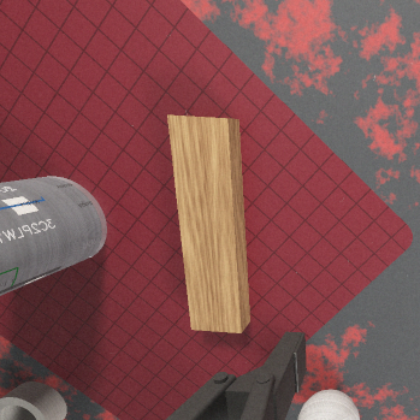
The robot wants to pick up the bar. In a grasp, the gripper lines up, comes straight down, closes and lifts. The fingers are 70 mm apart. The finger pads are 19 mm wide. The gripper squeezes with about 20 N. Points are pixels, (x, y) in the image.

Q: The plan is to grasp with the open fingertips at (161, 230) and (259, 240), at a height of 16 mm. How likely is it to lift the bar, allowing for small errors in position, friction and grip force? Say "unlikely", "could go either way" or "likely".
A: could go either way
